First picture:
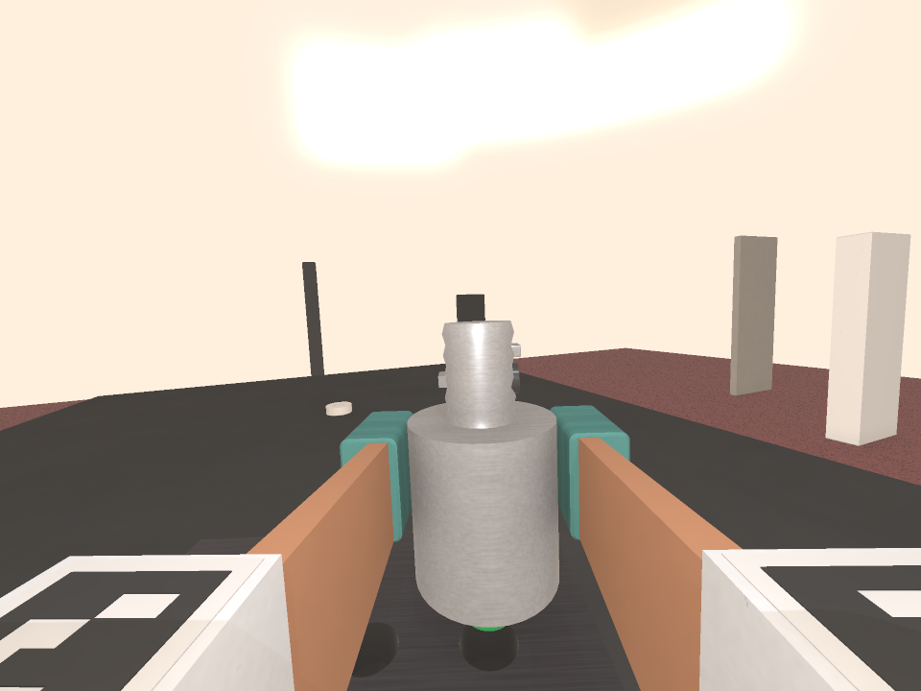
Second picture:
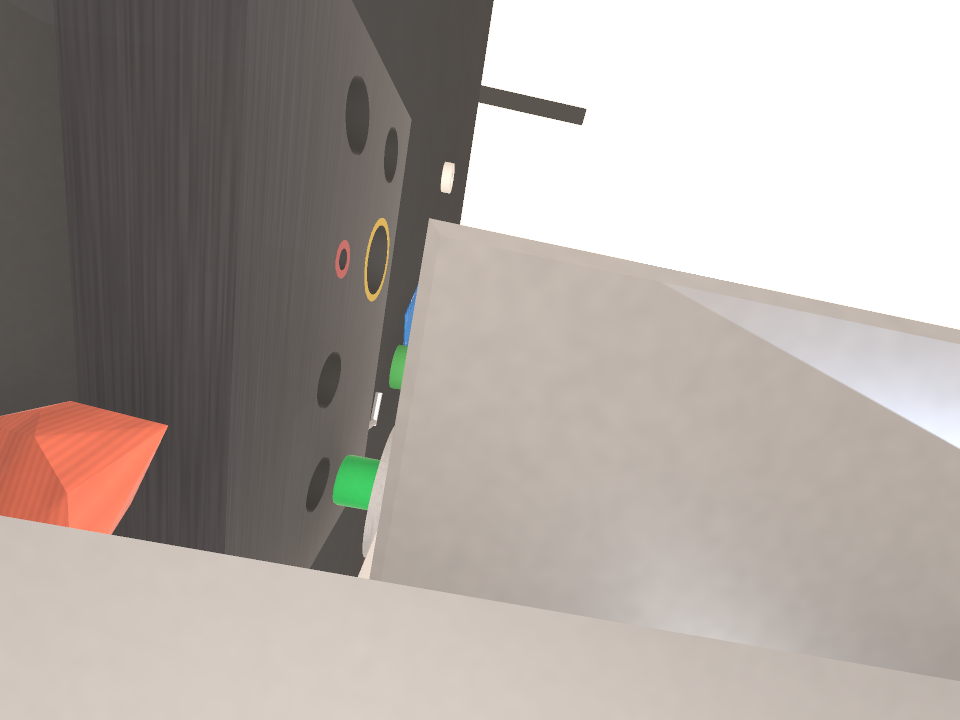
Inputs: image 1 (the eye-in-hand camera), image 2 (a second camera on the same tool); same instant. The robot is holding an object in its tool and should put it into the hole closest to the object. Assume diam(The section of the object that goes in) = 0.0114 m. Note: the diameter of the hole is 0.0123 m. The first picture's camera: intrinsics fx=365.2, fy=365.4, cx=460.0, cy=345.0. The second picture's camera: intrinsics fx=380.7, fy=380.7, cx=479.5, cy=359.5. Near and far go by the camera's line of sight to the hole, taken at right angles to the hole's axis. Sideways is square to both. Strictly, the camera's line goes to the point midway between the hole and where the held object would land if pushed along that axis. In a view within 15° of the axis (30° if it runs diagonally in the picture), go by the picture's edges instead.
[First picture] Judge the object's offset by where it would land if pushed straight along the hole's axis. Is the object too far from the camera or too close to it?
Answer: Too far from the camera, by 3.9 mm.
